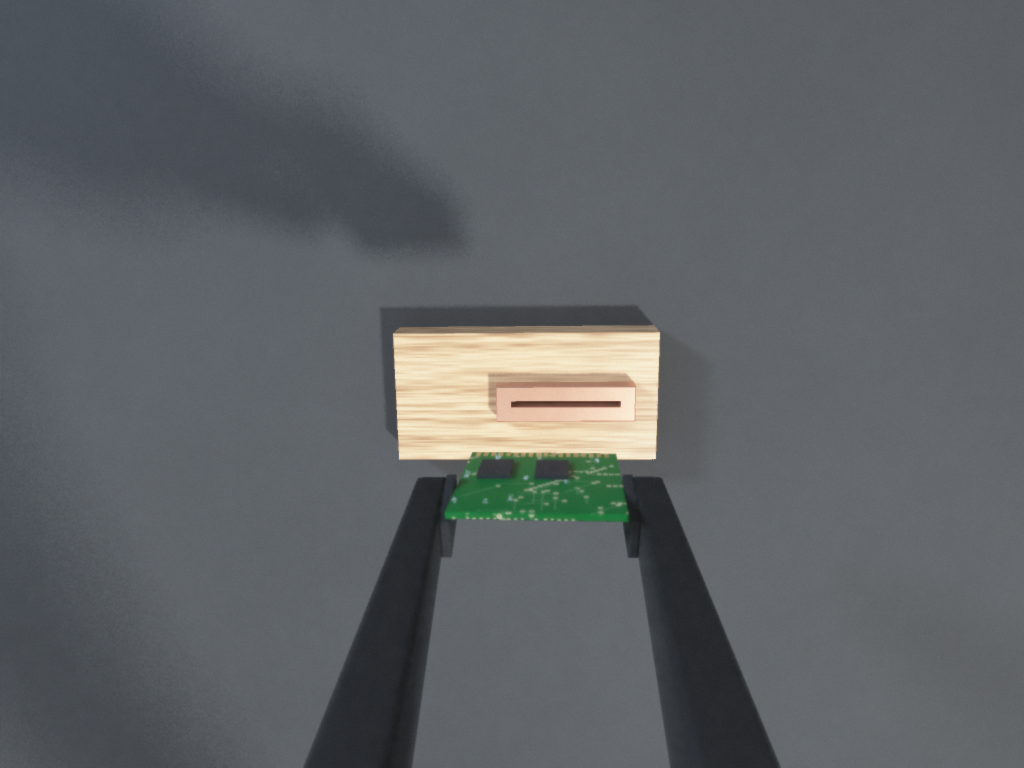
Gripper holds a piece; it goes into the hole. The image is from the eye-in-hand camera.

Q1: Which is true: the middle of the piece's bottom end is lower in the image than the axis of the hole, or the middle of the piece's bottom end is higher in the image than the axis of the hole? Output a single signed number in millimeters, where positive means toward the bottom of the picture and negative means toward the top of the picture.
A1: -5.0
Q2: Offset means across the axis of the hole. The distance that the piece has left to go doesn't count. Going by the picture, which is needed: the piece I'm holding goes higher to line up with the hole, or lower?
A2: lower
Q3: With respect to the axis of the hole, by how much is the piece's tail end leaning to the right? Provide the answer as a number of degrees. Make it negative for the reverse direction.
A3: -2.5
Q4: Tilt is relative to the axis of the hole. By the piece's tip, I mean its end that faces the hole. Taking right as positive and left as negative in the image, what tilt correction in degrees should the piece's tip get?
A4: -2.5°
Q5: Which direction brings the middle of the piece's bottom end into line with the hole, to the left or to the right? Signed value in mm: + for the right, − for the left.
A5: +8.5
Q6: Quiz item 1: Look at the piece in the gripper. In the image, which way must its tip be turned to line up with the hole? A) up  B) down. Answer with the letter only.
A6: A
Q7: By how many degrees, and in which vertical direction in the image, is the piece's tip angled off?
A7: 2.5° down
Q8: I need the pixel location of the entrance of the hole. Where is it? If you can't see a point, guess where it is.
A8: (565,404)
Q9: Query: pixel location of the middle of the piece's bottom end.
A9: (543,455)
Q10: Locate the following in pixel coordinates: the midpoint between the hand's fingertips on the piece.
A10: (539,490)
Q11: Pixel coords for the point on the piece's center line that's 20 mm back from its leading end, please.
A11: (540,478)
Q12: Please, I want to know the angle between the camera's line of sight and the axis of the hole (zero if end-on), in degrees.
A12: 15.3
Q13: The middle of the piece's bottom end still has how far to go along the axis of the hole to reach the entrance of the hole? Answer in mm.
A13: 71.2 mm
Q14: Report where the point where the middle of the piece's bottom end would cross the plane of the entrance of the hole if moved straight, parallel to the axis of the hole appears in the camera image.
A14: (542,390)
